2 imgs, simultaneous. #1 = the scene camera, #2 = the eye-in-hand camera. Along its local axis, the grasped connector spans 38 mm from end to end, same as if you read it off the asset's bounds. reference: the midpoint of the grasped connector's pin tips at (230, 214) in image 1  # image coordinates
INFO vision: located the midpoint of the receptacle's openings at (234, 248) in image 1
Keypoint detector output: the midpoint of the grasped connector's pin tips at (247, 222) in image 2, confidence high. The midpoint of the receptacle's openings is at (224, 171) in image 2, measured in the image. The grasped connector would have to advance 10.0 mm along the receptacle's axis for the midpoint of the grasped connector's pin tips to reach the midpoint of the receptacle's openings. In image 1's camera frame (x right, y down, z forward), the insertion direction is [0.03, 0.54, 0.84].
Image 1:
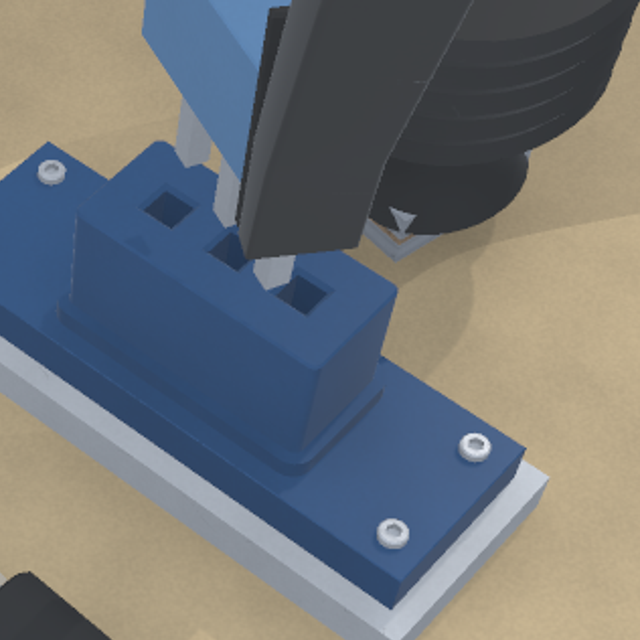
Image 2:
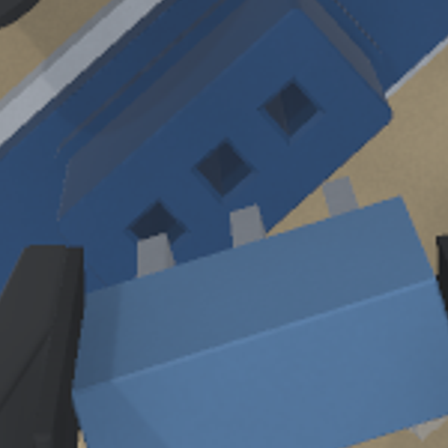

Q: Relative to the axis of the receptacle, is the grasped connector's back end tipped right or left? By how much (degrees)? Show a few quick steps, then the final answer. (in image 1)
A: Leading end at (230, 214)
30 mm back along its center line: (259, 52)
If it were straight, that would be at (257, 51)
The difference has a component of 2.2 px right
At about 8.09 px/mm, that's 2.2 / 8.09 = 0.3 mm
Its back end leans asin(0.3 / 30) = 1° that way, so its leading end points left
Final answer: 1 degree right
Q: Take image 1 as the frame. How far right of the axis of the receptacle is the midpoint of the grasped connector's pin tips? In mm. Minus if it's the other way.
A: -1.3
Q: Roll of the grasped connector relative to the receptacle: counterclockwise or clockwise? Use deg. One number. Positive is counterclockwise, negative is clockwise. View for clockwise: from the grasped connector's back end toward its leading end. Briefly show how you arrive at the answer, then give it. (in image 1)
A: Across its leading end, its midline runs from (218, 218) to (242, 211)
Matched to the receptacle, that would run from (222, 222) to (238, 207)
So it's rolled about 25° clockwise
Final answer: -25
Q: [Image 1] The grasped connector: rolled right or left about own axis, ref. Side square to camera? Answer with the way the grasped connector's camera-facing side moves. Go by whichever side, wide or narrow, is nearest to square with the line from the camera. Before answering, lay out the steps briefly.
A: Across its leading end, its midline runs from (218, 218) to (242, 211)
Square to the camera, that would run from (217, 212) to (243, 216)
So it's rolled about 35° right
Final answer: Right
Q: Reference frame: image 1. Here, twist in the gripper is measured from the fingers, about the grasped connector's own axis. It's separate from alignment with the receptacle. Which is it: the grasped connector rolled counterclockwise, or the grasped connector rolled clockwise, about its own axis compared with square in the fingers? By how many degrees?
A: 15 degrees counterclockwise
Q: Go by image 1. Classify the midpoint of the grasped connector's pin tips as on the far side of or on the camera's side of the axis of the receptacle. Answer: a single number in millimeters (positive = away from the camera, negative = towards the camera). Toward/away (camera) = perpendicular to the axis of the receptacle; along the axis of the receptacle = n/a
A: -3.0
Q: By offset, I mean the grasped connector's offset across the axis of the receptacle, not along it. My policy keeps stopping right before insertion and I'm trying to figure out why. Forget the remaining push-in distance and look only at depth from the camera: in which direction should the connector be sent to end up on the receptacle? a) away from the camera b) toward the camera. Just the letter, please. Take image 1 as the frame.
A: a
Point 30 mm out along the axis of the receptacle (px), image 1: (261, 94)
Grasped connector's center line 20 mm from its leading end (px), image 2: (259, 303)
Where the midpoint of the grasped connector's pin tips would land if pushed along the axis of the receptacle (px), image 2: (243, 188)
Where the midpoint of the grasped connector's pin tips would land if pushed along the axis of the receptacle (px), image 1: (222, 262)
